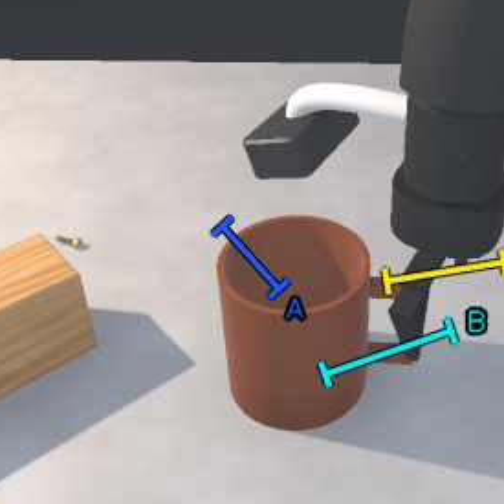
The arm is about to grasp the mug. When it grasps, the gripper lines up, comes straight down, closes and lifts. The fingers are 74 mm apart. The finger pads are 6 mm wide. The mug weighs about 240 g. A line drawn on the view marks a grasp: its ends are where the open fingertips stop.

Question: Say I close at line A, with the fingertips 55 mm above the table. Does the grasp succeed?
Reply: Yes
